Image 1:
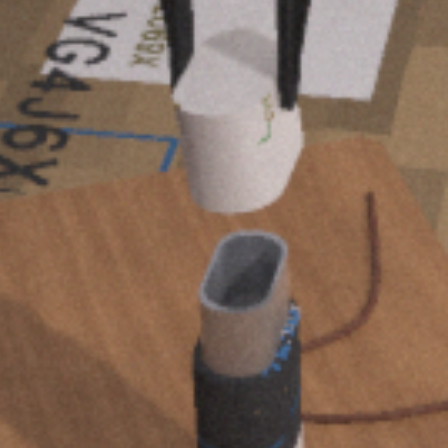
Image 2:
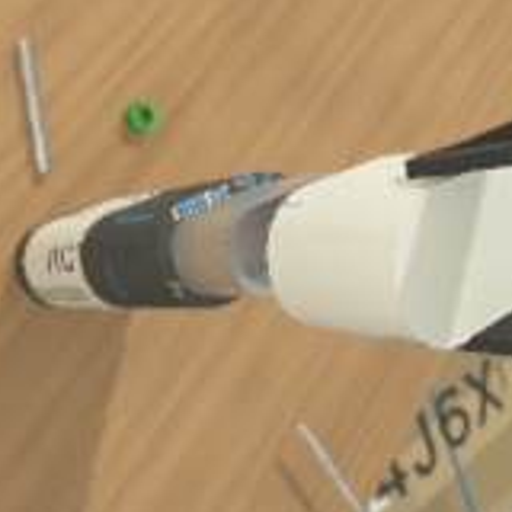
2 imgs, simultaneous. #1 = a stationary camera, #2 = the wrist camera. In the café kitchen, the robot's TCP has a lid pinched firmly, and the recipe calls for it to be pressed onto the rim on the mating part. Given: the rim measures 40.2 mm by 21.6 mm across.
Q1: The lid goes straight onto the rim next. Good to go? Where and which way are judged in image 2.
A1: No. Swing the lid's rear end 6 deg toward the top of the picture and 2 deg nearer to the camera, pivoting on its leading end. Roll it 2 deg anticlockwise, as seen from its rear end. Shift the lid 2.3 mm toward the top of the picture and 8.4 mm further from the camera. Then guide it straight on.

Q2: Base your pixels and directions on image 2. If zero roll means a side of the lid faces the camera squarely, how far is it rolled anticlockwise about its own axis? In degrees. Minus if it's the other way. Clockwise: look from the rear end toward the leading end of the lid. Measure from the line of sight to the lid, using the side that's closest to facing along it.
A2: 21
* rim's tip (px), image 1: (243, 270)
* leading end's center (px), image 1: (247, 167)
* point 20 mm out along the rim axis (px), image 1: (241, 214)
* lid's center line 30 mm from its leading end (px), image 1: (232, 78)
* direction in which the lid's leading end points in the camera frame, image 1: [0.12, 0.81, 0.57]
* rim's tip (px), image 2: (298, 232)
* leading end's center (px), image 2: (358, 237)
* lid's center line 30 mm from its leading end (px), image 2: (476, 245)
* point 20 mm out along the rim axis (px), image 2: (354, 226)
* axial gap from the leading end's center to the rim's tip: 30.6 mm
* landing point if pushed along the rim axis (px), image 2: (269, 244)
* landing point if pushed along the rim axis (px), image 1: (250, 253)

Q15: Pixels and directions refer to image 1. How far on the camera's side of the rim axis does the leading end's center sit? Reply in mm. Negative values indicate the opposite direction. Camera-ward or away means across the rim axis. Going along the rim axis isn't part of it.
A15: -8.4

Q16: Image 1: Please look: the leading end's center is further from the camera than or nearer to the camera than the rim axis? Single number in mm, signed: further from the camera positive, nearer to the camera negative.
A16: 8.4

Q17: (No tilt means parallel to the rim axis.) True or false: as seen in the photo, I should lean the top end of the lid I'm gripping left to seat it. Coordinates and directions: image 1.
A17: False

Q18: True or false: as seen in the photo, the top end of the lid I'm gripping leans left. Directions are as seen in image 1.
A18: True
